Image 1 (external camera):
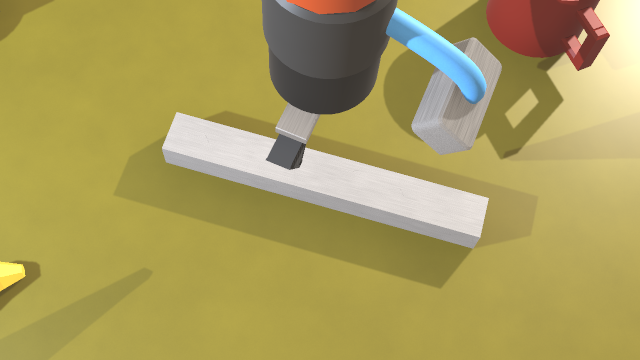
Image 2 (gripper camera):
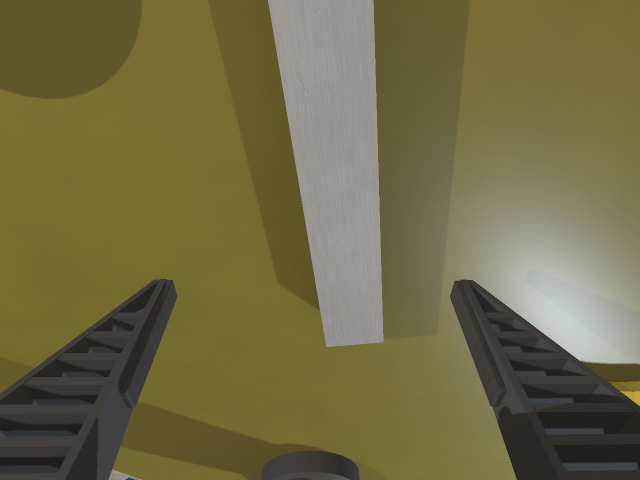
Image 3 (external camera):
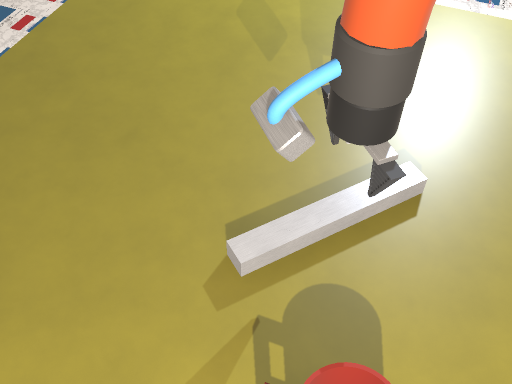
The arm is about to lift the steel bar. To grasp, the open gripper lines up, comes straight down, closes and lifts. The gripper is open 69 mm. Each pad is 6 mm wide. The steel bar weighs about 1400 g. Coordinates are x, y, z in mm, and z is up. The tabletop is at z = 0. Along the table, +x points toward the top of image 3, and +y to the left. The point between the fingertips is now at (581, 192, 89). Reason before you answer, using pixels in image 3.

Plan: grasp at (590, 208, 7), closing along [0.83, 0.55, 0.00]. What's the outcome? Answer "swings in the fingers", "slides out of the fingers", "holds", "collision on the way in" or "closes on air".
Open fingertips: (306, 194) and (346, 236)
Their height above the table: 7 mm
Way in: clear.
The fingers overlap it by 17 mm from their tips.
Width at the pads: 31 mm
Once gripped, the pads press on it head-on.
Weight: about 1400 g
Center of mass: (330, 215), 1 mm horizontally from the middle of where it's gripped
The pads can hold that.
Answer: holds
